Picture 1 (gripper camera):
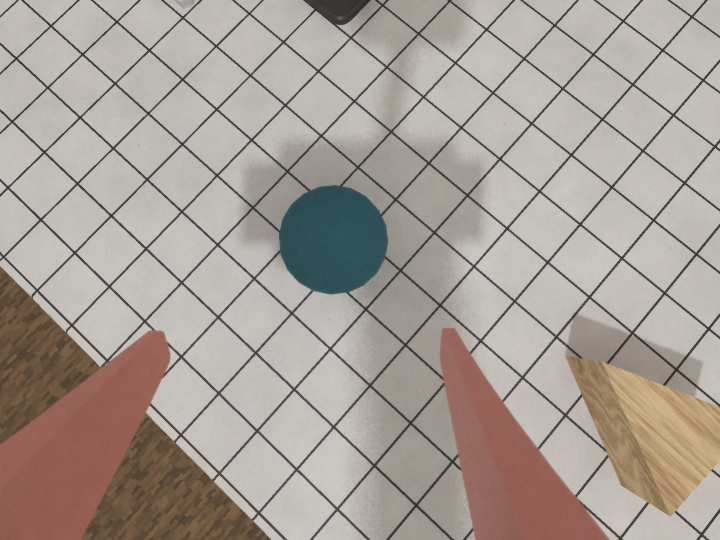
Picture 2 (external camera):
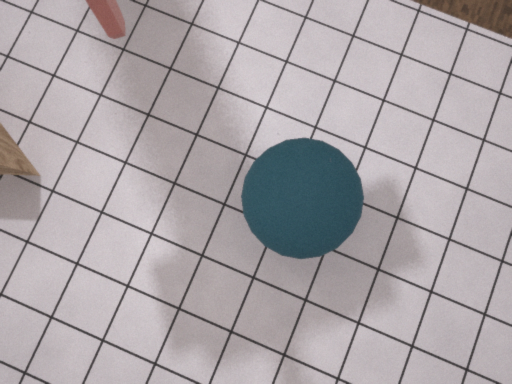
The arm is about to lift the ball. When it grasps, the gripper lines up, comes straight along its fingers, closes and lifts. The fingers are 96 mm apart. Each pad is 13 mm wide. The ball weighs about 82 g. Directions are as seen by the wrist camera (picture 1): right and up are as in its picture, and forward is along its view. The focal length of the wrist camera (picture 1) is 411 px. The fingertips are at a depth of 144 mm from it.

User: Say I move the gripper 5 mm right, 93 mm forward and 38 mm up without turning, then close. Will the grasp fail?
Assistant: No
